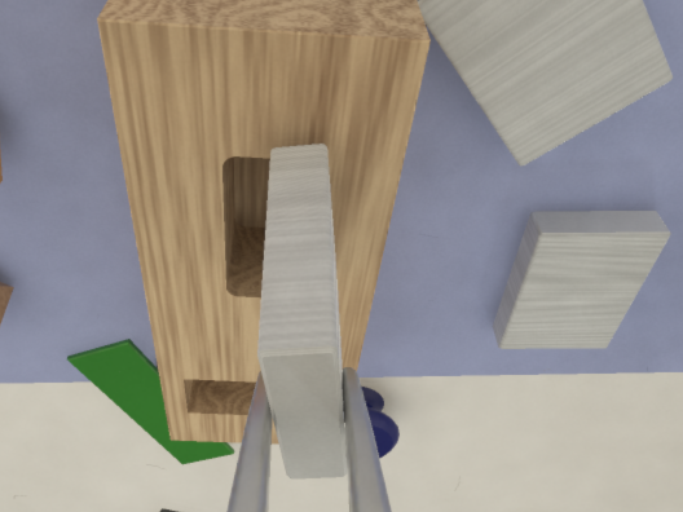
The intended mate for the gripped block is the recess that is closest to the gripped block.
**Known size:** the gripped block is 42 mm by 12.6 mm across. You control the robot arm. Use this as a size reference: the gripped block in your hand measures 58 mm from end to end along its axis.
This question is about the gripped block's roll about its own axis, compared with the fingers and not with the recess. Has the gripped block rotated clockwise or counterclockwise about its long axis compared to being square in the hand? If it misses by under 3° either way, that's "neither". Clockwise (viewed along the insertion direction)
counterclockwise

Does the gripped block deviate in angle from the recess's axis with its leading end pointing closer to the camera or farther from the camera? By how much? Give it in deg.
0.3° closer

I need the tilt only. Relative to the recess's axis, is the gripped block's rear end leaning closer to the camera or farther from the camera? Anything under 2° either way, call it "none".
none

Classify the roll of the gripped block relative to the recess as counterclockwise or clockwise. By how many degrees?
9.4° counterclockwise

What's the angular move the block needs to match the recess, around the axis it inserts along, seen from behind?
9.4 degrees clockwise

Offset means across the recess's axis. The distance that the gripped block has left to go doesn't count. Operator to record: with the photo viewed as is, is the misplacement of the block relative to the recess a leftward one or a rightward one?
Rightward

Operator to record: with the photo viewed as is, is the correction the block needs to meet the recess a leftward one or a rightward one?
Leftward

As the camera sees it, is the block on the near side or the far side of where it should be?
the near side

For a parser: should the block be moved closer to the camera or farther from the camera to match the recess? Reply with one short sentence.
It should be moved farther from the camera.
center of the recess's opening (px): (257, 235)
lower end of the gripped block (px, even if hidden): (306, 218)
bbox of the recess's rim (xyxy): [221, 155, 295, 298]
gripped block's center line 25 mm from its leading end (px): (307, 291)
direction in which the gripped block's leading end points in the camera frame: [0.01, -0.73, 0.68]
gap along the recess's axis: 2.6 mm
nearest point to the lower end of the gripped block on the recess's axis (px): (256, 241)
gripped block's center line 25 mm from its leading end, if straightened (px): (307, 291)
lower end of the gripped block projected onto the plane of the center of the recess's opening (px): (306, 212)
